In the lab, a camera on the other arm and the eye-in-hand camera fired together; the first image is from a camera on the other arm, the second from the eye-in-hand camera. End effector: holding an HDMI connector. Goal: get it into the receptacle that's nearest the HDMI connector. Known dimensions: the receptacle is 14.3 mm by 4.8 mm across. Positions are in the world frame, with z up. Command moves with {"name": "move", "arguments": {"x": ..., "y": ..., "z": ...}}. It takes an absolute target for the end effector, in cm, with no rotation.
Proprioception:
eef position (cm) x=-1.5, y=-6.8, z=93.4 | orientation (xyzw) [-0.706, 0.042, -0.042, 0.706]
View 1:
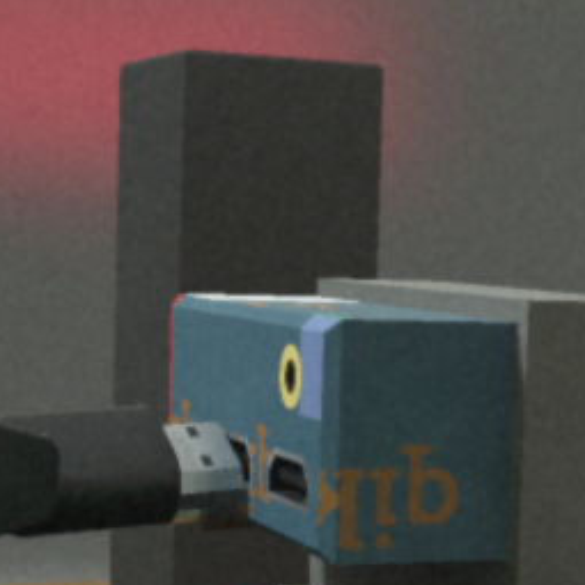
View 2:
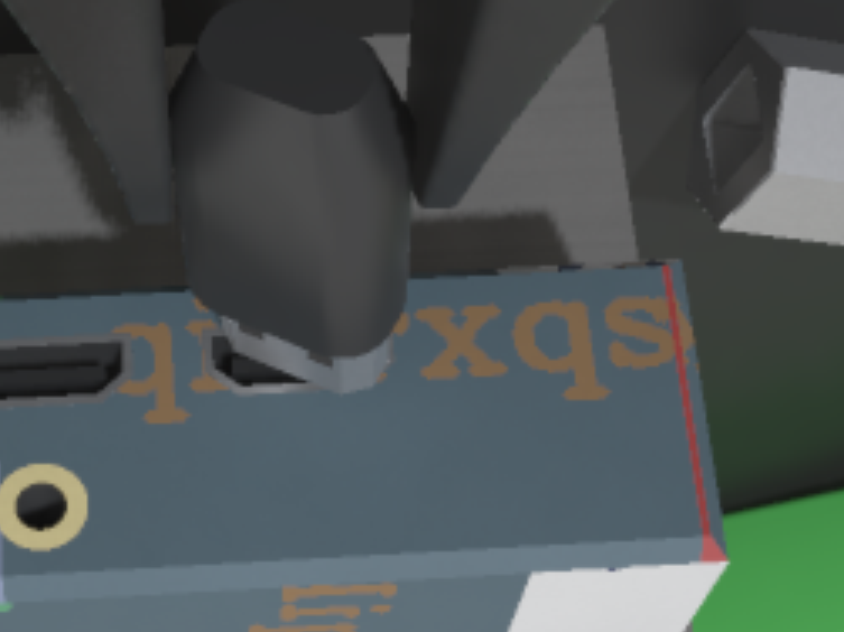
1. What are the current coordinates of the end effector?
x=-1.5, y=-6.8, z=93.4

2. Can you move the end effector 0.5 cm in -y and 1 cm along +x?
{"name": "move", "arguments": {"x": -0.5, "y": -7.3, "z": 93.4}}
